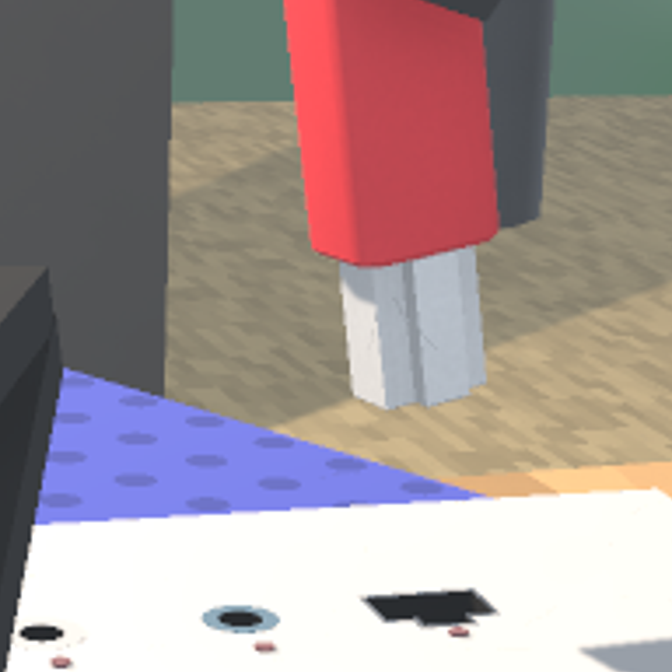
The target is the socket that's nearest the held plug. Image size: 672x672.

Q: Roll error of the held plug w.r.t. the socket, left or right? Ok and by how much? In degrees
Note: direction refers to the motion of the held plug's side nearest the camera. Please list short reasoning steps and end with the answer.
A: Across its tip, its midline runs from (369, 404) to (469, 378)
Matched to the socket, that would run from (365, 402) to (474, 380)
So it's rolled about 11° right
=> right, 11°
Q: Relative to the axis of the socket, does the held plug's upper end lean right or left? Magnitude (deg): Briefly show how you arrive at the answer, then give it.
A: Tip at (420, 391)
30 mm back along its center line: (390, 91)
If it were straight, that would be at (437, 88)
The difference has a component of 46.7 px left
At about 10.45 px/mm, that's 46.7 / 10.45 = 4.5 mm
Its upper end leans asin(4.5 / 30) = 9° that way, so its tip points right
=> left, 9°
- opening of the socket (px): (429, 605)
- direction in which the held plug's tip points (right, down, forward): [0.10, 0.93, 0.36]
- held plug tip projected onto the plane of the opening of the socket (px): (407, 608)
